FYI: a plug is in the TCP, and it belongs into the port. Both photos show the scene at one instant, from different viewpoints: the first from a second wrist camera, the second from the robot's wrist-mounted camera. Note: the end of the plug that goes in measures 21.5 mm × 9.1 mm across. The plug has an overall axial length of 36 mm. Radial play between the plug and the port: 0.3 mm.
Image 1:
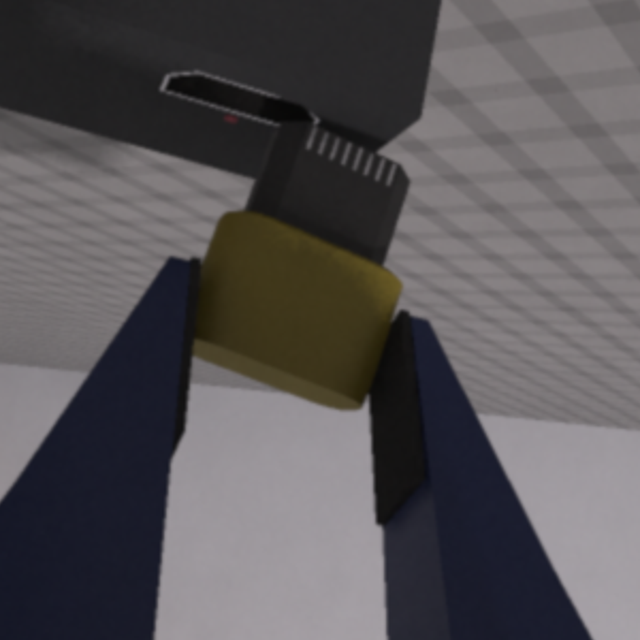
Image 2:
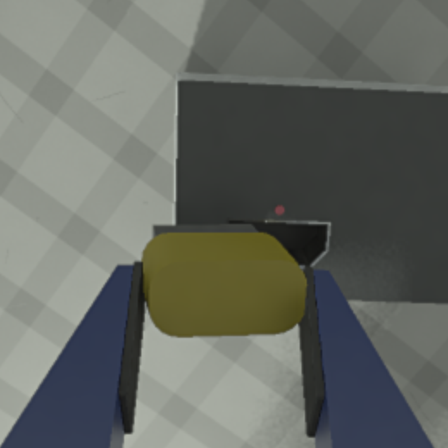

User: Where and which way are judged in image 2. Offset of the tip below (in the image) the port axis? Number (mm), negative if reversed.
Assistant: -0.7
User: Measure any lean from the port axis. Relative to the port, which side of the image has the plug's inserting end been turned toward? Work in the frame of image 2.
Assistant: Left
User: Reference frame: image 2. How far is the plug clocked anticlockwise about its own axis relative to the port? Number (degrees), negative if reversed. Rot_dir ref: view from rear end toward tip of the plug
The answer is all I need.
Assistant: 0.5
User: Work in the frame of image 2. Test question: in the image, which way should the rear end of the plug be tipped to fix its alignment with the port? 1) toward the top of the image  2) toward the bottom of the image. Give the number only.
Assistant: 1
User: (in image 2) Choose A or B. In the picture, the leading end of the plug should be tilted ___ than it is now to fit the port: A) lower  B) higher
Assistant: A
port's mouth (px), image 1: [243, 100]
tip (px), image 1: [345, 152]
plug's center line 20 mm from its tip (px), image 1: [303, 273]
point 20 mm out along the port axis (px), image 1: [215, 231]
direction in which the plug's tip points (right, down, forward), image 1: [0.31, -0.92, 0.24]
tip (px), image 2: [202, 244]
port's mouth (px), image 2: [277, 243]
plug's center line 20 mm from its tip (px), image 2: [215, 271]
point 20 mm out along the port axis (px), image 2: [285, 266]
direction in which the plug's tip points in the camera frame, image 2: [-0.19, -0.33, 0.93]
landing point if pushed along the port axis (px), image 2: [202, 241]
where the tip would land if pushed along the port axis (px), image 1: [349, 132]
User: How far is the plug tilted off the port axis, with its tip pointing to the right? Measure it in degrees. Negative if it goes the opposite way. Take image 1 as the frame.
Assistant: 8.1
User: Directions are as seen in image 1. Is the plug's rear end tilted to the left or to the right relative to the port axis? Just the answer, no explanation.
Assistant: left
